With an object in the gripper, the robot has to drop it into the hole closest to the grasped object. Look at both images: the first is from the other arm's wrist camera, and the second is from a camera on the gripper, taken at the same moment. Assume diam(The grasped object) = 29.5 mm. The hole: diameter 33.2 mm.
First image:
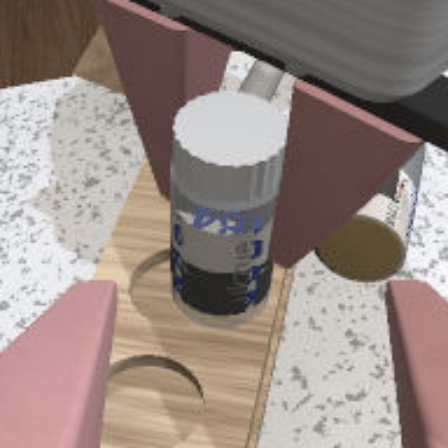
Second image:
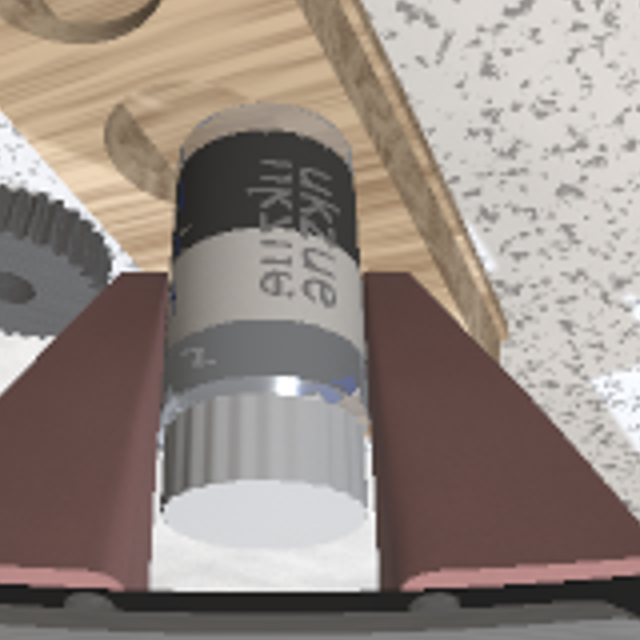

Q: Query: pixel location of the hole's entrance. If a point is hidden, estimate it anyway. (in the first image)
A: [182, 285]
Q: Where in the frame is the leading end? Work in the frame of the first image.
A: [220, 291]
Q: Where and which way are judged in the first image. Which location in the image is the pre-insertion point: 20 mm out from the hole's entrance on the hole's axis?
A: [177, 238]
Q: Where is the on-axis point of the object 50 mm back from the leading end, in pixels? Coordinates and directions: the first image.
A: [228, 170]
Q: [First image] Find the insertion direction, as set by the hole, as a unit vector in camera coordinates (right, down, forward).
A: [-0.01, 0.70, 0.72]
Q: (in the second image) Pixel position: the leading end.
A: [265, 155]
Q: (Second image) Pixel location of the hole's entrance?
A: [195, 149]
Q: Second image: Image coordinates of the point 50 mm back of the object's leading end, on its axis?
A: [264, 421]
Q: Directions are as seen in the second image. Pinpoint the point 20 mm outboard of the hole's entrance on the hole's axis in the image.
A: [178, 239]
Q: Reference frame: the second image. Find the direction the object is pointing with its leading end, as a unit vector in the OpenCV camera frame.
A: [-0.01, -0.80, 0.60]
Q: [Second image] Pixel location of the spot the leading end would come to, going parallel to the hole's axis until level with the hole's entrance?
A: [267, 143]
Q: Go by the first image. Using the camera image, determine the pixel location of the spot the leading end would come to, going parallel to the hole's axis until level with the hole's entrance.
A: [220, 297]
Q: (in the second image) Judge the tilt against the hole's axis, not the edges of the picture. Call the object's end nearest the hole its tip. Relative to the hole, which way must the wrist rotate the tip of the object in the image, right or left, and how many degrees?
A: Right, 6 degrees
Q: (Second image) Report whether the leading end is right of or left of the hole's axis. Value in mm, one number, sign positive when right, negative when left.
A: 12
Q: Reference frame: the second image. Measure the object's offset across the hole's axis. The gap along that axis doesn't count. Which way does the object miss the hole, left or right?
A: right
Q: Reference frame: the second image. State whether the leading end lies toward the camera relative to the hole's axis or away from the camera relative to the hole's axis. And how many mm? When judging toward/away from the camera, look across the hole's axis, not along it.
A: Toward, 5 mm
